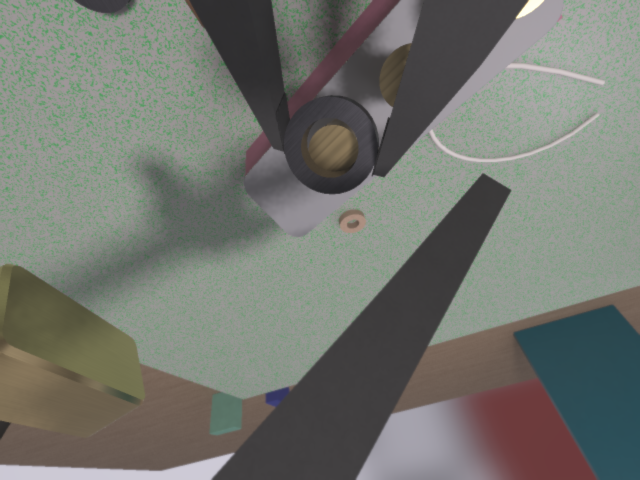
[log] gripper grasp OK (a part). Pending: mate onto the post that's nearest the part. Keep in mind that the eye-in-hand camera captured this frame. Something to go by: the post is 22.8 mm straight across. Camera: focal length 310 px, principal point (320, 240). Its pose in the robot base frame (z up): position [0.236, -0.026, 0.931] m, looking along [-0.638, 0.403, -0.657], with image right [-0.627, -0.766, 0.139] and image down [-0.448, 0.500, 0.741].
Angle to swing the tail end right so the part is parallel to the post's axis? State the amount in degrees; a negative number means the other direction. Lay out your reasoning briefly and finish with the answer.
Leading end at (333, 144)
10 mm back along its center line: (329, 149)
If it were straight, that would be at (329, 149)
The difference has a component of 0.0 px right
At about 2.47 px/mm, that's 0.0 / 2.47 = 0.0 mm
Its tail end leans asin(0.0 / 10) = 0° that way
Answer: 0
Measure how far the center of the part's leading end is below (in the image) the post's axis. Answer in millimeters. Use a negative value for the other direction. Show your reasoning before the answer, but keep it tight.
Leading end at (333, 144), post at (333, 152)
Gap along the axis ≈ 1.5 mm
Pushed straight on, it lands at (334, 143)
Its miss has a component of 9.0 px toward the top of the picture
Scale that way ≈ 2.36 px/mm
Offset = 9.0 / 2.36 = 3.8 mm
Answer: -3.8
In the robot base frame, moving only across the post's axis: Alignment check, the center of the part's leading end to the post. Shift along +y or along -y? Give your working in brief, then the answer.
Move right ≈ -0.2 mm, along [-0.53, -0.77, 0.34]
Move toward the bottom of the picture ≈ 3.8 mm, along [-0.70, 0.63, 0.34]
y: -0.2 × -0.77 + 3.8 × 0.63 = 2.5 mm
Answer: +y
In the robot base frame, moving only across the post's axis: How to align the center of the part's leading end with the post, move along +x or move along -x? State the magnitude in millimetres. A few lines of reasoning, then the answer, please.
Move right ≈ -0.2 mm, along [-0.53, -0.77, 0.34]
Move toward the bottom of the picture ≈ 3.8 mm, along [-0.70, 0.63, 0.34]
x: -0.2 × -0.53 + 3.8 × -0.7 = -2.6 mm
Answer: -x, 2.6 mm
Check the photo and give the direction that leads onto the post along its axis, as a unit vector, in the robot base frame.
[-0.48, -0.06, -0.87]
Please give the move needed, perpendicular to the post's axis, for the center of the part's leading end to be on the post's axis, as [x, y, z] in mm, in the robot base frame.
[-2.5, 2.6, 1.2]
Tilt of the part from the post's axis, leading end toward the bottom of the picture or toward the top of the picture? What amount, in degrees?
0 deg
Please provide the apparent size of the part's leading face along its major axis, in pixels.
92 px
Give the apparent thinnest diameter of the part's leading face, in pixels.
87 px
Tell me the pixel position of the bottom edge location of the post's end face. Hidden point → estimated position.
(333, 178)
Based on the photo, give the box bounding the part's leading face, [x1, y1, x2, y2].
[291, 95, 379, 187]
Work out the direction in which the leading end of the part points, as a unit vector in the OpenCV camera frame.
[0.23, -0.46, 0.86]
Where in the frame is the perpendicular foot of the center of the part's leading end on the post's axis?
(333, 153)
